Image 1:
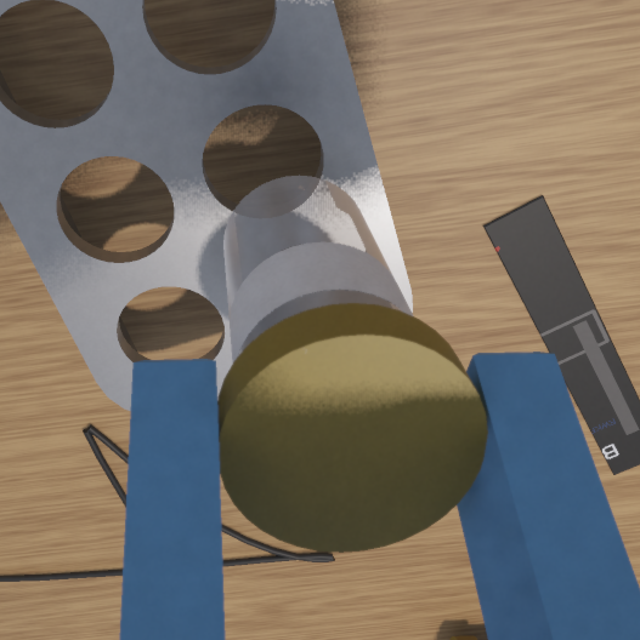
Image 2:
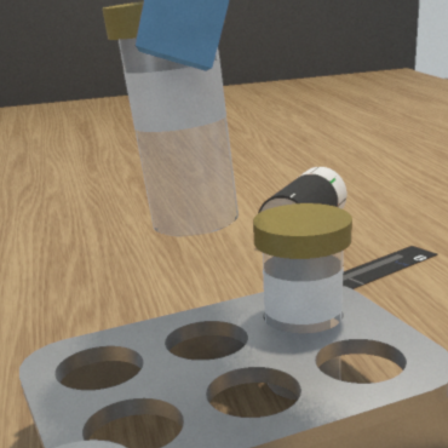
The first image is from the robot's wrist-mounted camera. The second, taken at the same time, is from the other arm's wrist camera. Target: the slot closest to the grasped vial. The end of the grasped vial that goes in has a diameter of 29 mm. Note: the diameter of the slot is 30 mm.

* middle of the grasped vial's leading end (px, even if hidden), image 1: [294, 242]
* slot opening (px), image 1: [263, 163]
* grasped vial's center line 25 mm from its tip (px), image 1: [310, 299]
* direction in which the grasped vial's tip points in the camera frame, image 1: [-0.03, -0.45, 0.89]
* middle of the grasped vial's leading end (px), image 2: [196, 223]
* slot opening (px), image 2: [206, 339]
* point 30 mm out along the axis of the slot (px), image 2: [199, 261]
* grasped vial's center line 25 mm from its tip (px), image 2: [184, 147]
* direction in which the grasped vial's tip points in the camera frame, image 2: [0.12, 0.87, 0.47]
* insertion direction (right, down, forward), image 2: [0.05, 0.87, 0.49]
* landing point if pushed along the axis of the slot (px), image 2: [205, 334]
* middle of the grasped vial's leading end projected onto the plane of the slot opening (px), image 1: [280, 163]
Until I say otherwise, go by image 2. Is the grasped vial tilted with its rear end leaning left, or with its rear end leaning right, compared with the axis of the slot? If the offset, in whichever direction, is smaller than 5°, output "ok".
ok
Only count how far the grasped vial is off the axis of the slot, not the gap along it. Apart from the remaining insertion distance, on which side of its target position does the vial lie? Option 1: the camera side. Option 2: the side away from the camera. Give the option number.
2
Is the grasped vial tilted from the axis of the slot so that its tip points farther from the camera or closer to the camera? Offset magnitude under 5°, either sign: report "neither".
neither
